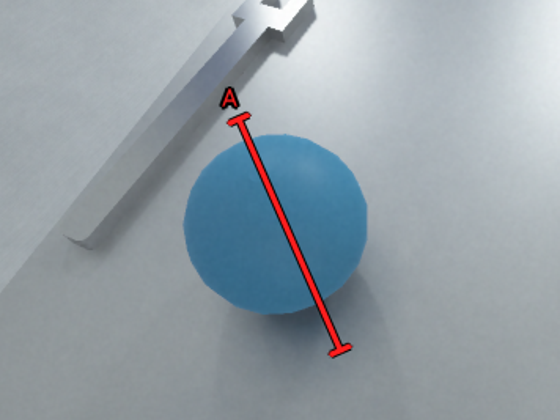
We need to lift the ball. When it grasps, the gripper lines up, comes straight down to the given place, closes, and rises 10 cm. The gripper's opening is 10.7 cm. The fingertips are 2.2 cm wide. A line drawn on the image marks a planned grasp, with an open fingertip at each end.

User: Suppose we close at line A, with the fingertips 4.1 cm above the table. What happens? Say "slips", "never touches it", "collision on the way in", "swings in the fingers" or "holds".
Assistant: holds
